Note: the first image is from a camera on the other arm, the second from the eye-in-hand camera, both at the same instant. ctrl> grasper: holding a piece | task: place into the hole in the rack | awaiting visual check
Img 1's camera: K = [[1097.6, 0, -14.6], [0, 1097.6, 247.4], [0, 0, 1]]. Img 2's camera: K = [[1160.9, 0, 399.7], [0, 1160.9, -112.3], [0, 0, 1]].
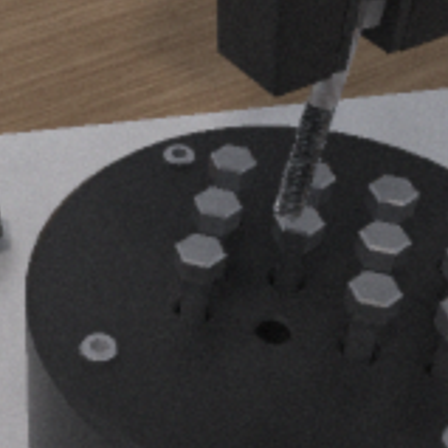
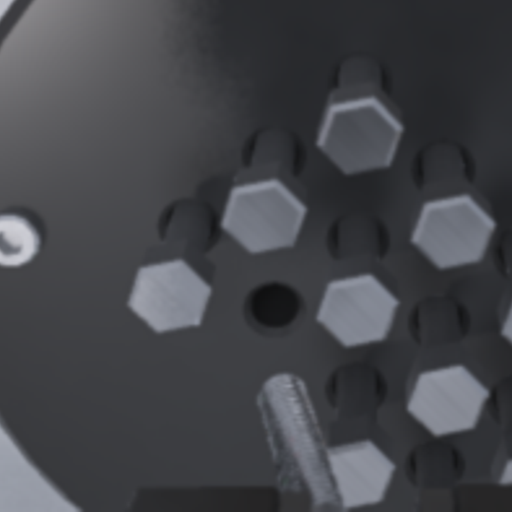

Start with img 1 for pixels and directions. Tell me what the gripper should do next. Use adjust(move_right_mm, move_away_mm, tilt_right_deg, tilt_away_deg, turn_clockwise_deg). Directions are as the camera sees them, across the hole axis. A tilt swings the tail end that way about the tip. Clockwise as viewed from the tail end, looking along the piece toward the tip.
adjust(1.3, -4.1, -6, -13, 0)
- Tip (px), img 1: (287, 213)
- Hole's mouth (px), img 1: (274, 329)
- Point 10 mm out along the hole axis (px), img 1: (283, 279)
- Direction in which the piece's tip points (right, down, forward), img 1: [-0.12, 0.84, 0.53]
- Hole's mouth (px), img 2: (274, 309)
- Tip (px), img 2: (282, 395)
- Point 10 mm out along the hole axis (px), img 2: (266, 373)
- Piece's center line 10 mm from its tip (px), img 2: (304, 469)
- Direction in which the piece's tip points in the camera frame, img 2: [-0.26, -0.12, 0.96]
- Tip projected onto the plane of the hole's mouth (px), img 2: (294, 274)
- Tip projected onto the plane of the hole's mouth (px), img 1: (269, 308)
